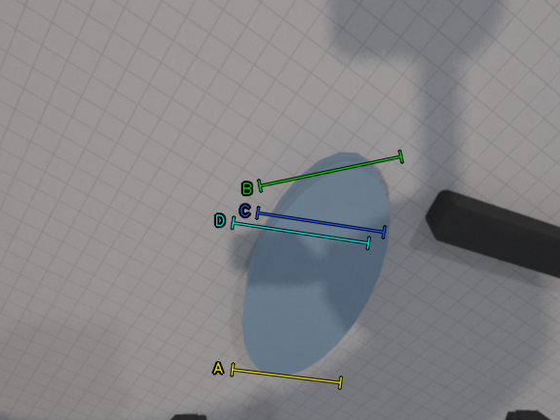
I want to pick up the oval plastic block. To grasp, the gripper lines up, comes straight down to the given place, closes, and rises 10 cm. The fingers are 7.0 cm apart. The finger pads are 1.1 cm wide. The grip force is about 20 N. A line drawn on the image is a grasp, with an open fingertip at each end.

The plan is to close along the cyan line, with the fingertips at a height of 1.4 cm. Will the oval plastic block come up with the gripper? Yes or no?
No
